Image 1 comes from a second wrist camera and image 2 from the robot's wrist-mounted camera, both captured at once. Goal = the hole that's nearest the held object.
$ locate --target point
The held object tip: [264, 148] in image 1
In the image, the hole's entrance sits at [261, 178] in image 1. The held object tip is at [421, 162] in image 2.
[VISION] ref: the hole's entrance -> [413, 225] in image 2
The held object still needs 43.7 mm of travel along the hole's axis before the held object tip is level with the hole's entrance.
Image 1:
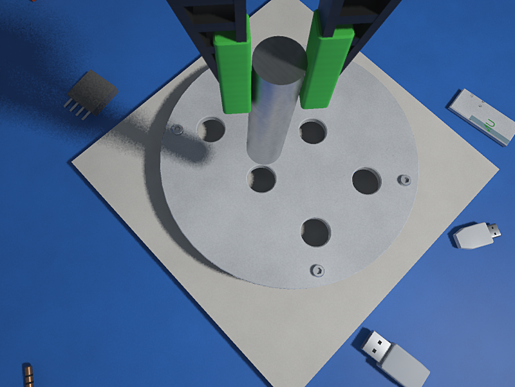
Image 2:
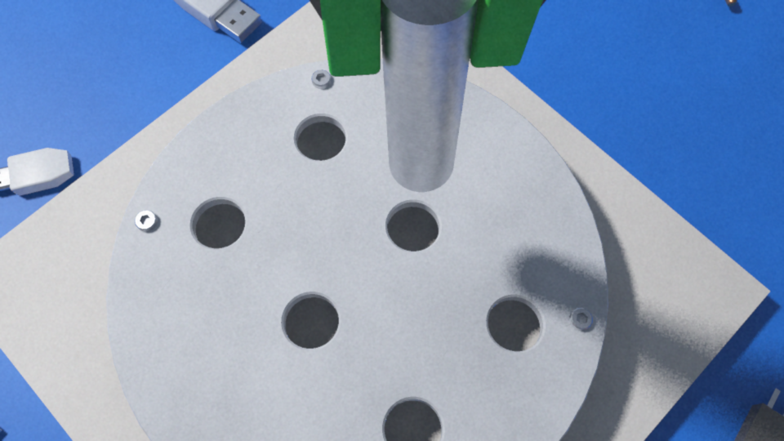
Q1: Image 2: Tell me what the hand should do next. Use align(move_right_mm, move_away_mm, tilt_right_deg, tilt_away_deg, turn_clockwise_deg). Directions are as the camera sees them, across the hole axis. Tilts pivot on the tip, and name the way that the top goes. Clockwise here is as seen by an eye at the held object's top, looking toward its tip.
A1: align(0.0, 0.1, 2, 0, 0)
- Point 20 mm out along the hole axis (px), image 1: [262, 166]
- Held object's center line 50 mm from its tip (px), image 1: [275, 85]
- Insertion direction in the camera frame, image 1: [-0.02, 0.26, 0.97]
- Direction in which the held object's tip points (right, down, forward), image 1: [-0.05, 0.26, 0.96]
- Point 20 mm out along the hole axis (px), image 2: [416, 200]
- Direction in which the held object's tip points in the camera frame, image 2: [0.02, 0.35, 0.94]
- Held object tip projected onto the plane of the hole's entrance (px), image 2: [413, 225]
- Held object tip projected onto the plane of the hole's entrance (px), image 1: [261, 178]
